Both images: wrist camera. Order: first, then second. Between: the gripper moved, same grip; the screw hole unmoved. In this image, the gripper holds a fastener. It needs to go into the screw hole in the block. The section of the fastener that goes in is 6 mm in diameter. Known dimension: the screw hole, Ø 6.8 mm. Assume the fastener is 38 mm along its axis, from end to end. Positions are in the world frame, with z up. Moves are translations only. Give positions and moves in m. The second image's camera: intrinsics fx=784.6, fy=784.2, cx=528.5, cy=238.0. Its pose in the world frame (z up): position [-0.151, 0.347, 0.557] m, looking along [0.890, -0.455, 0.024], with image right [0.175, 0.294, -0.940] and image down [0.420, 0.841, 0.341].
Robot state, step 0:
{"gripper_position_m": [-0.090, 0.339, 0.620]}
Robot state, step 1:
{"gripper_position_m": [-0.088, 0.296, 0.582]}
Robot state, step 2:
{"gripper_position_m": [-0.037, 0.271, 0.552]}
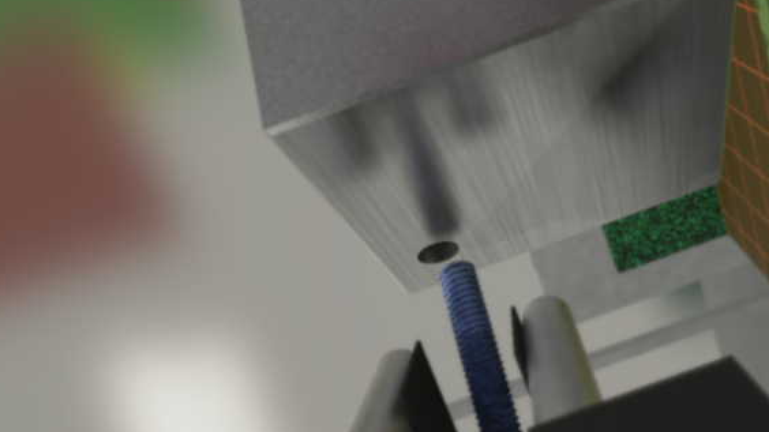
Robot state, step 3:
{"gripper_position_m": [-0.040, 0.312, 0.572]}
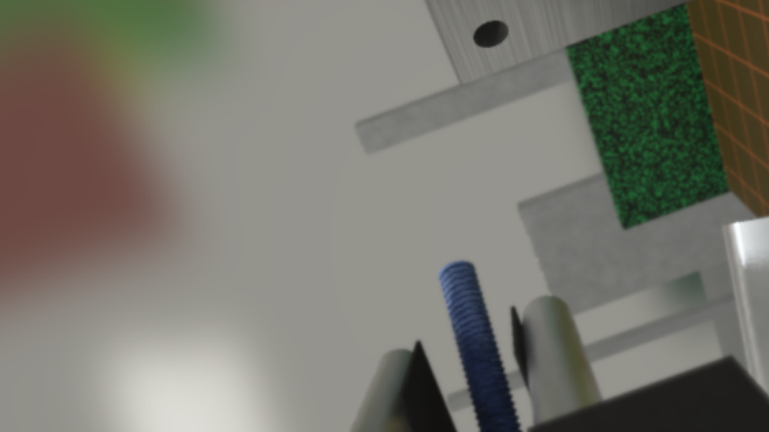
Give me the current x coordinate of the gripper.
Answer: -0.040 m

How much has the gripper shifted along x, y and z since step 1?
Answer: [0.048, 0.016, -0.010]
